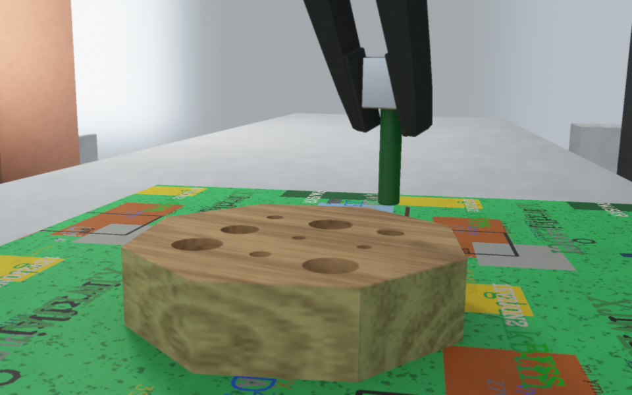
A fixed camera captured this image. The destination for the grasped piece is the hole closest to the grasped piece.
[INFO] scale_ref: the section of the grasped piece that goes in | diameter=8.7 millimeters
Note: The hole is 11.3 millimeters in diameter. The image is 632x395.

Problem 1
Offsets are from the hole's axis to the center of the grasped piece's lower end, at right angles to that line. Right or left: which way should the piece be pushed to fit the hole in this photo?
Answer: It should be pushed to the right.
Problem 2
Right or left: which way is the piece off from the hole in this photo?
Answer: It's off to the left.
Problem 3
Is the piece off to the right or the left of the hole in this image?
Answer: The left
